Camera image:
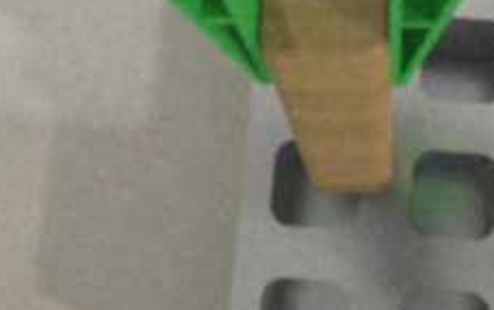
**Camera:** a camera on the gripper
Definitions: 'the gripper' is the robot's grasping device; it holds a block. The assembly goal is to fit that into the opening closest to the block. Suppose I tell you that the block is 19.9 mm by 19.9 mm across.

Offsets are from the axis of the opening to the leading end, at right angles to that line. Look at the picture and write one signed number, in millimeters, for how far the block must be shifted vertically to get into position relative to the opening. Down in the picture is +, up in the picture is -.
+6 mm
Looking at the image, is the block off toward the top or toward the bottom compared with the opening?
It's off toward the top of the image.
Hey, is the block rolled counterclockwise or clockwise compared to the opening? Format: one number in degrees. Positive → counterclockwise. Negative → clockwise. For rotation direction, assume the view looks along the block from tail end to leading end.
4
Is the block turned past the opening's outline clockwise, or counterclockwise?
counterclockwise
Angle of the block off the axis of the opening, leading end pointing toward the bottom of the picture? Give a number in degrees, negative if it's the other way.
8
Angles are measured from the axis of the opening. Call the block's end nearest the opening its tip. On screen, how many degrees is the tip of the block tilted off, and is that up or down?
8°, down
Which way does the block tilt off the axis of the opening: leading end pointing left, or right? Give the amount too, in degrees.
left, 1°
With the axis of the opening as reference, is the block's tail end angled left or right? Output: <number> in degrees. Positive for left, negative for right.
-1
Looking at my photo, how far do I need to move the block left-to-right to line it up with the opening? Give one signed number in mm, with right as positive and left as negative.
-10 mm
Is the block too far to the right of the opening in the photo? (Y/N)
Y
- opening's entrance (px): (315, 184)
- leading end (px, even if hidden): (351, 155)
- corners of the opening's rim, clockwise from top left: (276, 137), (363, 144), (355, 231), (267, 224)
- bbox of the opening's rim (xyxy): [267, 137, 363, 231]
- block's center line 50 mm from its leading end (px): (339, 82)
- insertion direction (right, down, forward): [0.01, 0.11, 0.99]
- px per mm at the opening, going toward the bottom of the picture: 3.8
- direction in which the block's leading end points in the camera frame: [-0.02, 0.24, 0.97]
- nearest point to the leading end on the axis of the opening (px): (311, 179)
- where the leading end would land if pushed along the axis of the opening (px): (354, 161)
